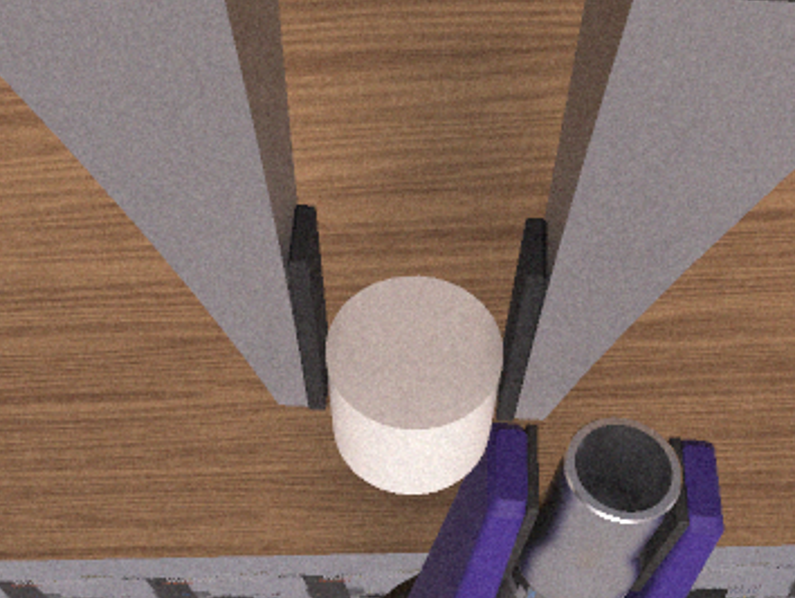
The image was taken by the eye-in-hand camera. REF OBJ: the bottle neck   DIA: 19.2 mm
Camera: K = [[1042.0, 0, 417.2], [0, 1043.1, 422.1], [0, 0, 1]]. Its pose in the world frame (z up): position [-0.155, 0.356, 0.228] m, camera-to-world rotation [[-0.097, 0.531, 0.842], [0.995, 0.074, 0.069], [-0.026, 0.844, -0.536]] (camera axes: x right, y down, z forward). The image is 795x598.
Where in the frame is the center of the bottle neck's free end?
[623, 467]
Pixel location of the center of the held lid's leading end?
[411, 422]
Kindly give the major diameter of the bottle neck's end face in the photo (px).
123
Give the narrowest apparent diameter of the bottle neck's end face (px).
101
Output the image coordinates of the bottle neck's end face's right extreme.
[681, 488]
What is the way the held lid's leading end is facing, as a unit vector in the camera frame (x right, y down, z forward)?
[-0.02, 0.45, 0.89]
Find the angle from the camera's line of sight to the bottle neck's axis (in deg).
33
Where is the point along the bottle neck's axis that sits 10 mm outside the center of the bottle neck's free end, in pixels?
[641, 435]
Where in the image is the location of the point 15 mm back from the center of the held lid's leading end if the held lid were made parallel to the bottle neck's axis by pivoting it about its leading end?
[421, 370]
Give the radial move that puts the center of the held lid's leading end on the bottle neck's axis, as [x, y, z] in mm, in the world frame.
[0.1, 34.0, 4.4]
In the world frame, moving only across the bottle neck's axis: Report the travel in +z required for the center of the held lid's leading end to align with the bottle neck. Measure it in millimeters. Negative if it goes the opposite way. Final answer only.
+4.4
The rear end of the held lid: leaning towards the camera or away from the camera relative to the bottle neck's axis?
Towards
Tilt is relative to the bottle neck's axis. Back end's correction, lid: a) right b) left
a
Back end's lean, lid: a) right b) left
b
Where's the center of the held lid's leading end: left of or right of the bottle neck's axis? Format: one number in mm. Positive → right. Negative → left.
-33.7
